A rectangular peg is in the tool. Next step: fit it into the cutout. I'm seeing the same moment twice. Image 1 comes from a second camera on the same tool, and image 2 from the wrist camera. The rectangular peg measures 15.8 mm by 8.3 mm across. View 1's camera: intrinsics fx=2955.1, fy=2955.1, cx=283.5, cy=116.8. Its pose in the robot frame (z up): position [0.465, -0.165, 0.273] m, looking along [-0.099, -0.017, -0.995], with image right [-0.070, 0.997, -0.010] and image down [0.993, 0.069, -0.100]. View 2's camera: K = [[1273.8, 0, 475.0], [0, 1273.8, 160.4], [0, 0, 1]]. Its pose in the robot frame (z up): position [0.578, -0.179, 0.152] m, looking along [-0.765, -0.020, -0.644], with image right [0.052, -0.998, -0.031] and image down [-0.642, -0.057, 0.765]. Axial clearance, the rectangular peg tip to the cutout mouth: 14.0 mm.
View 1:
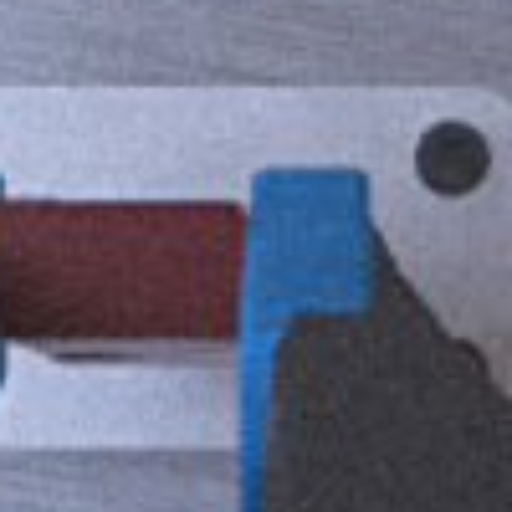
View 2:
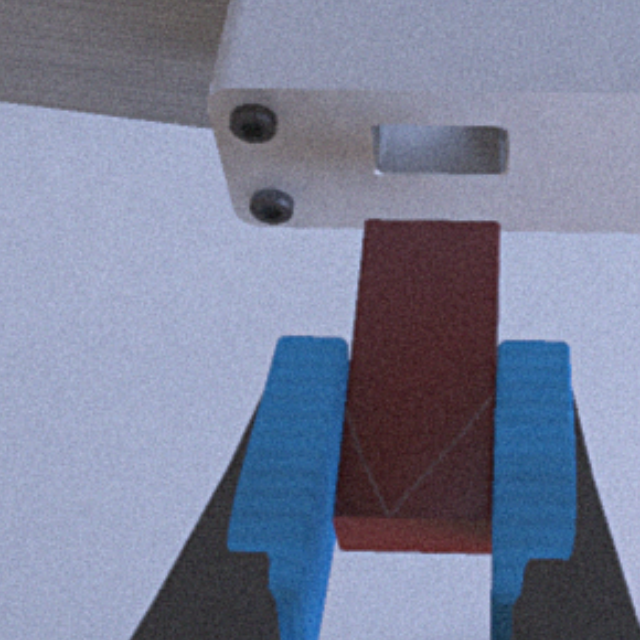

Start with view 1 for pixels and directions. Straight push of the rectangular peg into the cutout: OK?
Yes. It's lined up and straight, so guide it straight in.
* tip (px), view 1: (146, 295)
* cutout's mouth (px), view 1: (156, 299)
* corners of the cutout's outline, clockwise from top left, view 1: (47, 238), (267, 239), (266, 361), (45, 360)
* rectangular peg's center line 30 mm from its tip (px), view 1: (118, 274)
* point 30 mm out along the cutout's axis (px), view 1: (132, 282)
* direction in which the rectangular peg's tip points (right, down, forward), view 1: [0.01, 0.10, 0.99]
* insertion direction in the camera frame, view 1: [0.01, 0.10, 0.99]
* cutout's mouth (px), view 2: (439, 151)
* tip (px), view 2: (433, 241)
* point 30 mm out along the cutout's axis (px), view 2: (426, 360)
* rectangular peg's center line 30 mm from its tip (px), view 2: (418, 478)
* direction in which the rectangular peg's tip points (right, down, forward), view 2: [0.03, -0.77, 0.64]
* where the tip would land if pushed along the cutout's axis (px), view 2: (439, 150)
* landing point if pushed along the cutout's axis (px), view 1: (156, 303)
